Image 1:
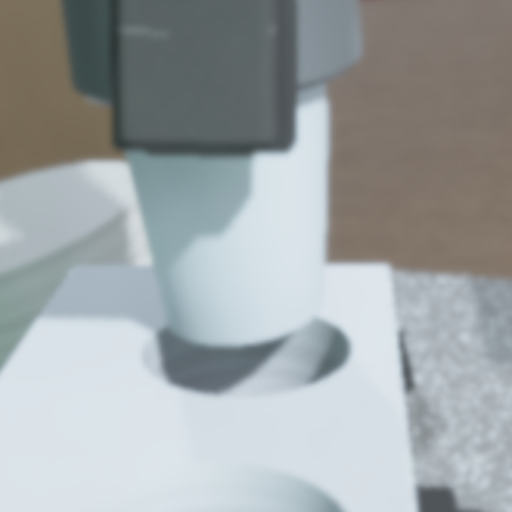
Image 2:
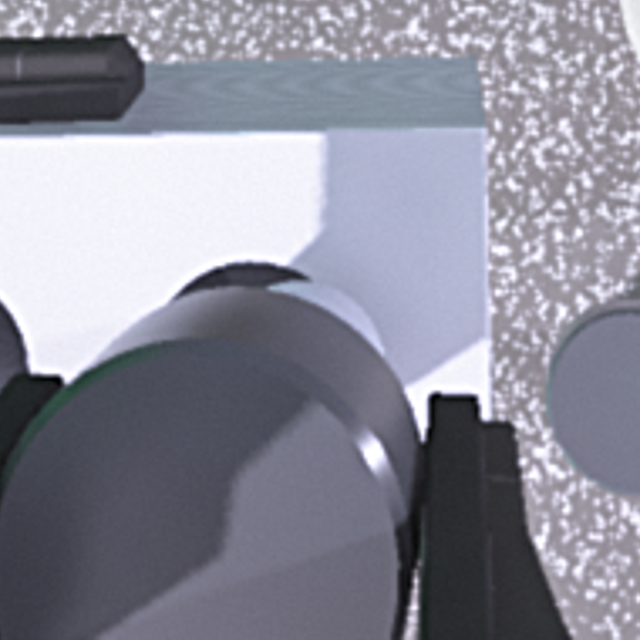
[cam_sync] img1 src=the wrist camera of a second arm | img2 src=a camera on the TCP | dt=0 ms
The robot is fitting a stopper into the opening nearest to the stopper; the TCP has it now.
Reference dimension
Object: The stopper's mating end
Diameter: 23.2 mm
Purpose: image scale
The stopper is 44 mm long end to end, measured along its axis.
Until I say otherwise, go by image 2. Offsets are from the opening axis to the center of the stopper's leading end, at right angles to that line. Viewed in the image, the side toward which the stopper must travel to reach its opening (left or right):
Left
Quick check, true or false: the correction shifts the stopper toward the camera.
False
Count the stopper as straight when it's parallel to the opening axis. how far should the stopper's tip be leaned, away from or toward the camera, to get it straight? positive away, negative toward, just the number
-4°
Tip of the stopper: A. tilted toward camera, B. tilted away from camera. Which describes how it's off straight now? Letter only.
B
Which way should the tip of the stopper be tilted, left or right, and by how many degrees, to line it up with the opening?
Left, 5 degrees
